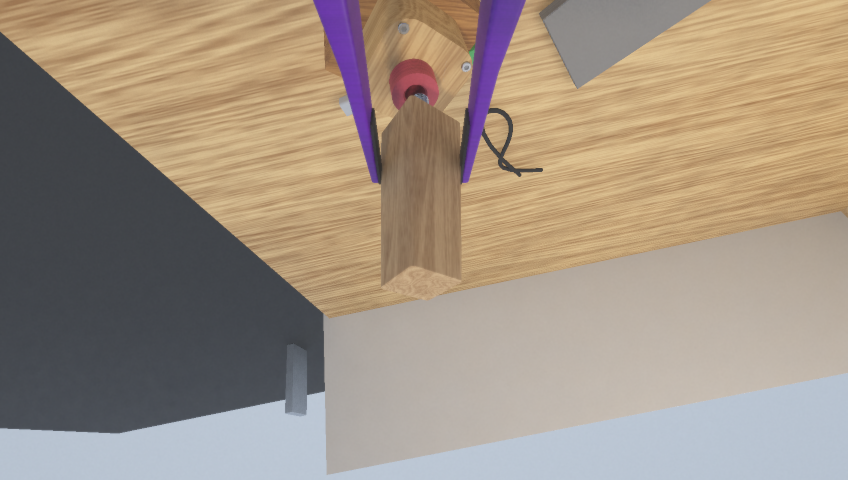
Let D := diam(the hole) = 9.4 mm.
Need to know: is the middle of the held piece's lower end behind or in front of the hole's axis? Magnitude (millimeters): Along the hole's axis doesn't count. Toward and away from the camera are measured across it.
behind, 2 mm

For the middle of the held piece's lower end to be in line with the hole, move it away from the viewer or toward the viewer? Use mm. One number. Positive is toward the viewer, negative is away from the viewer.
2

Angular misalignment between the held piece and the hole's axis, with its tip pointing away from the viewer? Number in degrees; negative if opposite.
2

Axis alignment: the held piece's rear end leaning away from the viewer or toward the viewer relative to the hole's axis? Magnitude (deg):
toward, 2 degrees

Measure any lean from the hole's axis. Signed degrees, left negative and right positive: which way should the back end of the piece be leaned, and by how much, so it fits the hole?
+9°

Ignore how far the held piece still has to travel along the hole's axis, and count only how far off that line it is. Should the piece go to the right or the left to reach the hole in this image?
The left

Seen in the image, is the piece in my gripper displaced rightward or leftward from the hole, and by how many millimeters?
Rightward, 1 mm

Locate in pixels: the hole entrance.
(415, 95)

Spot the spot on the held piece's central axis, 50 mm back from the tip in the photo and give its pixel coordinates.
(420, 185)

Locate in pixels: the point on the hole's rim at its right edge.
(425, 92)

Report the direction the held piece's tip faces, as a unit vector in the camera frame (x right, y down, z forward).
[-0.01, -0.85, 0.52]

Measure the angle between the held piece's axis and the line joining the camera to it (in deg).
36 degrees

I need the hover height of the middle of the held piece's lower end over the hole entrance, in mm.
1 mm

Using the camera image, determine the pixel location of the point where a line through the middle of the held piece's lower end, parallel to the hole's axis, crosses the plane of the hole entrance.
(419, 98)

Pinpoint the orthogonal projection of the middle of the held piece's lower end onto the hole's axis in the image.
(416, 97)

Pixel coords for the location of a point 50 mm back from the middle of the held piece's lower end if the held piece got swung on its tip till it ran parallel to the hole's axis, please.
(440, 184)
